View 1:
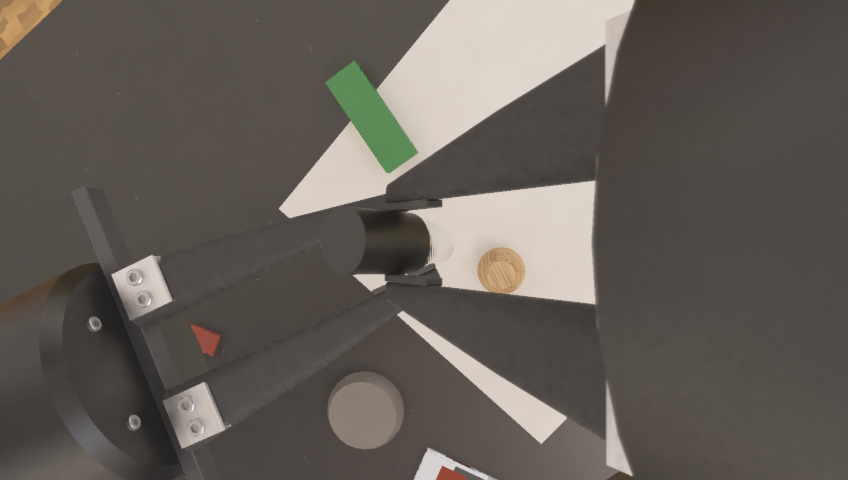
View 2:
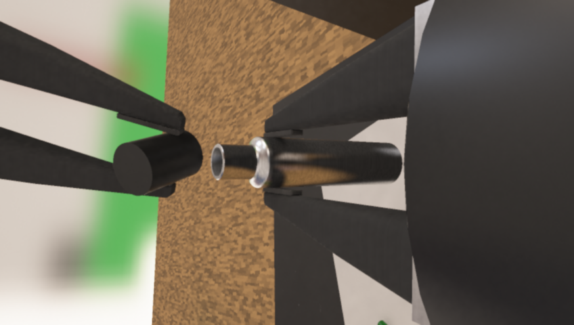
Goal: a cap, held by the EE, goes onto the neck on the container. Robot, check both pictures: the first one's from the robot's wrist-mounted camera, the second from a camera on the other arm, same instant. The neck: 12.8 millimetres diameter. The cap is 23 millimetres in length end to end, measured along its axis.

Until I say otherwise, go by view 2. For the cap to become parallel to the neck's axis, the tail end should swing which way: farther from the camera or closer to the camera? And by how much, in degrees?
29.8 degrees farther
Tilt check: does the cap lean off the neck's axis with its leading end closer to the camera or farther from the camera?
Farther
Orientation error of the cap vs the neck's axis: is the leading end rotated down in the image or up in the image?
Up
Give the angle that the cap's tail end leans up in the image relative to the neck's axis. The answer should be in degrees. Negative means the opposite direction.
-13.9
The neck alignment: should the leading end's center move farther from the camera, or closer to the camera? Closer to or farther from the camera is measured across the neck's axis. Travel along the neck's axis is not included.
Closer
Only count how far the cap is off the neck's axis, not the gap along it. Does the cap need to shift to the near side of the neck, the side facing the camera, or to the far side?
near
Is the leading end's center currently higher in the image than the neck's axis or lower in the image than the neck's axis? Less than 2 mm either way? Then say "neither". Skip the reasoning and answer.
Higher
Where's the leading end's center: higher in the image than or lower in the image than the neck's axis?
Higher
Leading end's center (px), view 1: (407, 243)
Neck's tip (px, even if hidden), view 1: (390, 242)
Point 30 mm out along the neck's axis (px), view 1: (364, 241)
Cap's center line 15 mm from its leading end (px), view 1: (367, 241)
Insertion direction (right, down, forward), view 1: [0.16, 0.01, 0.99]
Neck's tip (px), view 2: (216, 161)
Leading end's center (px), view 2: (184, 152)
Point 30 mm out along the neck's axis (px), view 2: (127, 160)
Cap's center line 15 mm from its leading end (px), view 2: (152, 163)
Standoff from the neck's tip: 10 mm
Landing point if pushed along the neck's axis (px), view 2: (210, 153)
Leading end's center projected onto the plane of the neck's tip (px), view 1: (414, 243)
